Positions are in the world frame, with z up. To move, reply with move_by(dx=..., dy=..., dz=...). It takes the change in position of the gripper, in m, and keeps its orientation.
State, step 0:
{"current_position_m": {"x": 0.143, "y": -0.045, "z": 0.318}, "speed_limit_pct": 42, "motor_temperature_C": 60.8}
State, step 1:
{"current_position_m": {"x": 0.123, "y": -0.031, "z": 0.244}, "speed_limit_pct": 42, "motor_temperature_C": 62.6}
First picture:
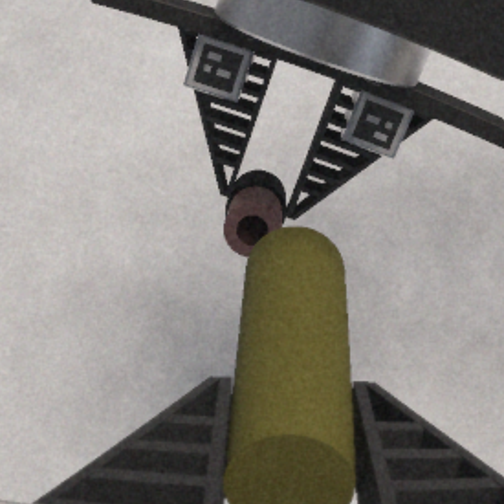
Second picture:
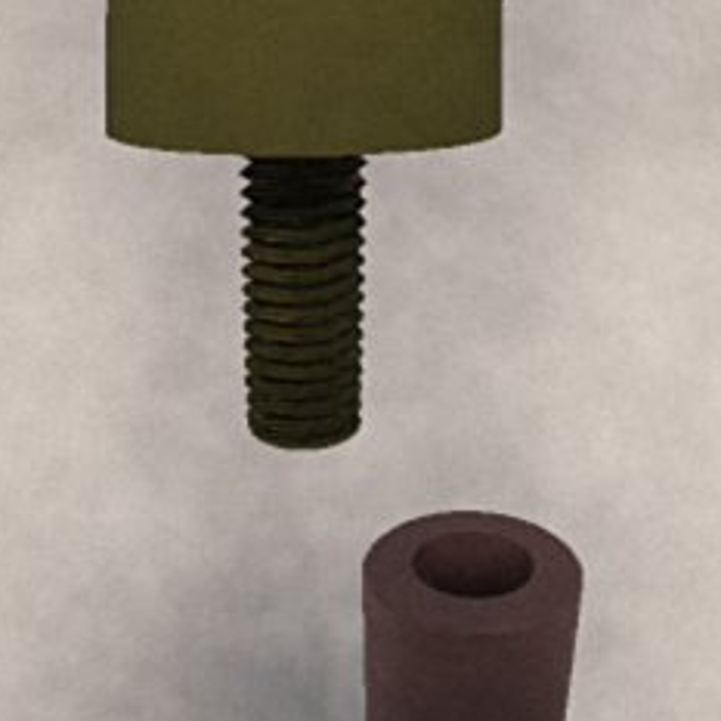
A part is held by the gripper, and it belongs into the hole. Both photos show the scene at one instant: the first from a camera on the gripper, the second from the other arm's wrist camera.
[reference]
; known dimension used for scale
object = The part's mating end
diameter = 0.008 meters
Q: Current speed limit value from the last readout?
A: 42%

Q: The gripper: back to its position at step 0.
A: move_by(dx=0.020, dy=-0.014, dz=0.074)
